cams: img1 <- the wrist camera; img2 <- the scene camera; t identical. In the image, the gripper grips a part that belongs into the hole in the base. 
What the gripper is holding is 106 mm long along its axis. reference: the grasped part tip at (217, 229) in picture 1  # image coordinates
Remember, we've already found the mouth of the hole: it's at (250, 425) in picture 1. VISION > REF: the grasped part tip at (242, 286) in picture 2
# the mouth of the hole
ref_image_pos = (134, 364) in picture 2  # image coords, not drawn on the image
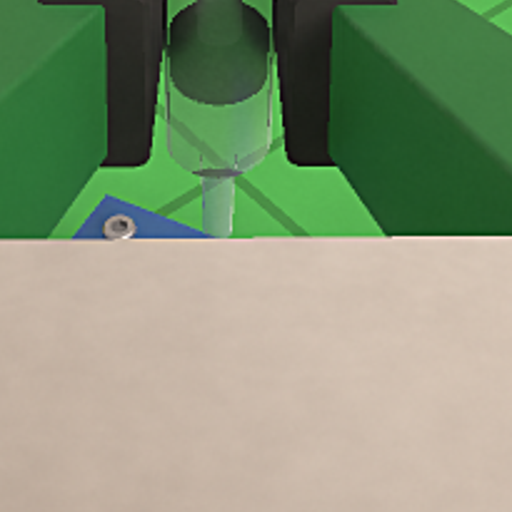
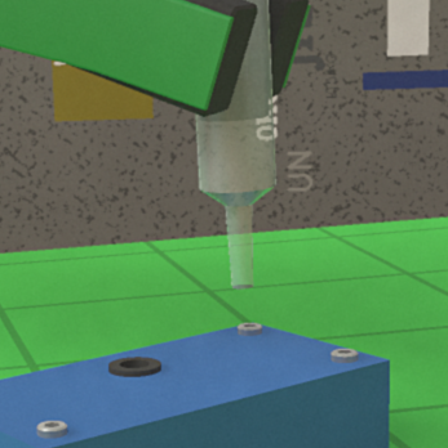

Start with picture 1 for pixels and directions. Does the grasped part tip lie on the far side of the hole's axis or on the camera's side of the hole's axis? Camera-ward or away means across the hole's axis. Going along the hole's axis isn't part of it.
Far side

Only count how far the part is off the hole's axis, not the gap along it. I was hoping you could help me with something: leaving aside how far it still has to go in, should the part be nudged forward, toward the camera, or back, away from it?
forward

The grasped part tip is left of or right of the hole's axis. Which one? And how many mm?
4.5 mm left

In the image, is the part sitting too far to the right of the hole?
No

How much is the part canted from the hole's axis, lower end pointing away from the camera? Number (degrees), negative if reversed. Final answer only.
2
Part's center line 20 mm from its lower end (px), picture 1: (218, 120)
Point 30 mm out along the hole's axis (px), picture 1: (255, 264)
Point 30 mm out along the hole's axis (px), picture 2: (128, 193)
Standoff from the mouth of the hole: 14.3 mm
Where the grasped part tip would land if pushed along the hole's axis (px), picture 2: (244, 367)
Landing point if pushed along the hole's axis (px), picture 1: (217, 301)

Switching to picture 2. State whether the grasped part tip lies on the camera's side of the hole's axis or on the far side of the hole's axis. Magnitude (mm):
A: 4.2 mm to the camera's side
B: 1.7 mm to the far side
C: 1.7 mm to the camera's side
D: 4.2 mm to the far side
A
